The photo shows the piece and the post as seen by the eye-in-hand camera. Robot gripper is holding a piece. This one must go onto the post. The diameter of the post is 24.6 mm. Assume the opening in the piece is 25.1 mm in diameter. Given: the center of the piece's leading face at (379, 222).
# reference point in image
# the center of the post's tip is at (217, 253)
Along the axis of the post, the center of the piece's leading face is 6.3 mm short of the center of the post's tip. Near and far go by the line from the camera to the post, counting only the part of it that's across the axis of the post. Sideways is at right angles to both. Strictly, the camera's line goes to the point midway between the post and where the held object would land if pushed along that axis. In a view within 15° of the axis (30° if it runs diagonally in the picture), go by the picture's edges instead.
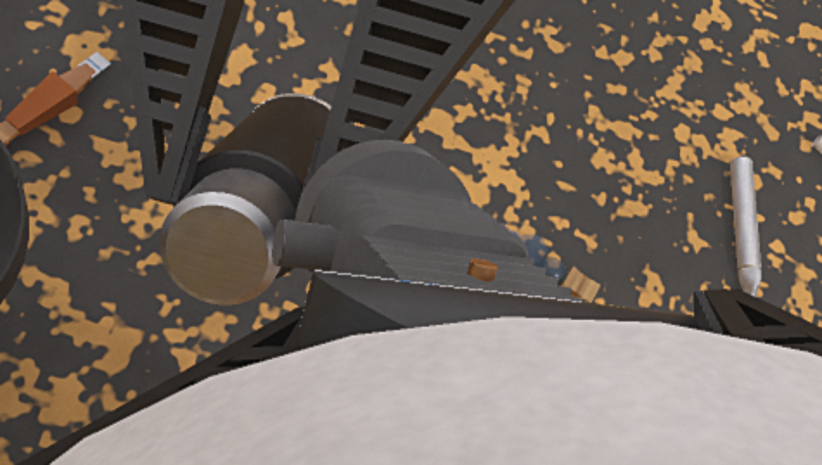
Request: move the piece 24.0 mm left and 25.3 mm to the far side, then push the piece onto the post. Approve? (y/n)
No. Tilt the piece's tail end 19° left and 13° to the far side, pivoting on its leading end. Then make that move, and push it straight on.
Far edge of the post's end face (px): (195, 293)
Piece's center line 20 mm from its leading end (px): (411, 255)
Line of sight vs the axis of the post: 27°
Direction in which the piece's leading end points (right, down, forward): [-0.39, -0.30, 0.87]
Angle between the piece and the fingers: 23°
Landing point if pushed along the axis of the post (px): (383, 211)
